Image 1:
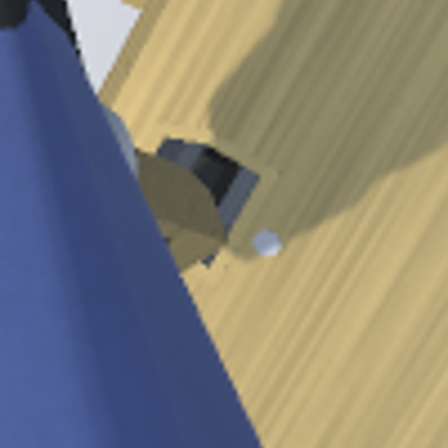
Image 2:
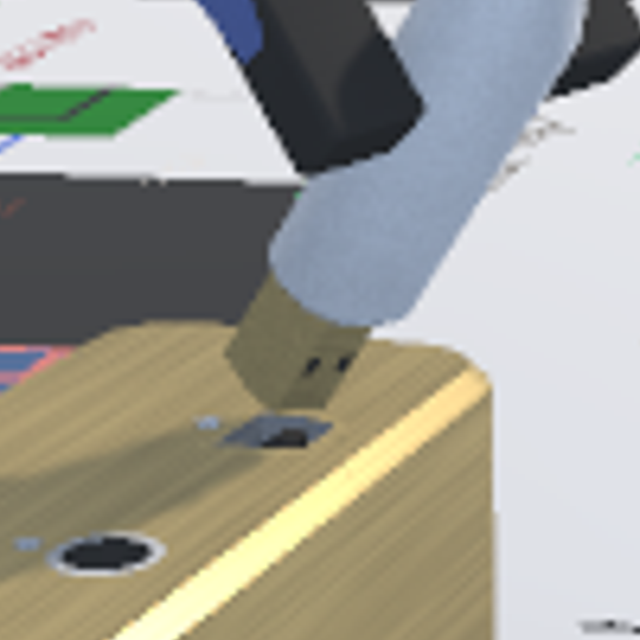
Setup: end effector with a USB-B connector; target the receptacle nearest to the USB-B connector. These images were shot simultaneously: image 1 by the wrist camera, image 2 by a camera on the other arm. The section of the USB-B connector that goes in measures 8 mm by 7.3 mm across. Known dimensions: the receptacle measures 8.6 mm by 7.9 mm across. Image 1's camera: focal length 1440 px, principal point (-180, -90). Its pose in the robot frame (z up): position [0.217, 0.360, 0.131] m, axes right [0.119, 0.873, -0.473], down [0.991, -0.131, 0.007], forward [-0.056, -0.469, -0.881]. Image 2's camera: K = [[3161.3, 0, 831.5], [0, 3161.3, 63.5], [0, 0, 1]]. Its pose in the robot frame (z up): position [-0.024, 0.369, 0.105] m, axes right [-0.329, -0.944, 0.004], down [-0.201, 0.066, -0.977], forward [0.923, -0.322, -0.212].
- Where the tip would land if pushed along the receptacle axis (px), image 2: (279, 425)
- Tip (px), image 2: (278, 382)
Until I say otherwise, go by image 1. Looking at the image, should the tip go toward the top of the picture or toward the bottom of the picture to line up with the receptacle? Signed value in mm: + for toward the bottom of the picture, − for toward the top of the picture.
-1.8
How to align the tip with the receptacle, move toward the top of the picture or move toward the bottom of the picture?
Up
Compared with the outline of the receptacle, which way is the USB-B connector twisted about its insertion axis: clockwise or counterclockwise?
It's twisted clockwise.
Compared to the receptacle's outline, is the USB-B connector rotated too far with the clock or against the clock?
with
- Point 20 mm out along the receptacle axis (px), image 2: (271, 207)
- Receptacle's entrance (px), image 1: (190, 194)
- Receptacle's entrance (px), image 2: (279, 432)
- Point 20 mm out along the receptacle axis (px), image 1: (117, 248)
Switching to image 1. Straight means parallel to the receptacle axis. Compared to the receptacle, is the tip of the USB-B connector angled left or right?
Right.
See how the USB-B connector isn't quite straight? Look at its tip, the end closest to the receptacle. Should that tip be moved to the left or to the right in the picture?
Left
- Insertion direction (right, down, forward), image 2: [0.00, 0.98, 0.21]
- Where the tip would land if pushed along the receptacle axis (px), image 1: (189, 217)
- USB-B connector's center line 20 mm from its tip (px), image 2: (381, 212)
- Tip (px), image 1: (177, 226)
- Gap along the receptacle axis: 3.9 mm
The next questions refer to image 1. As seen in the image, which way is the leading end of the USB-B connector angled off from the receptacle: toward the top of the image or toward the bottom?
bottom
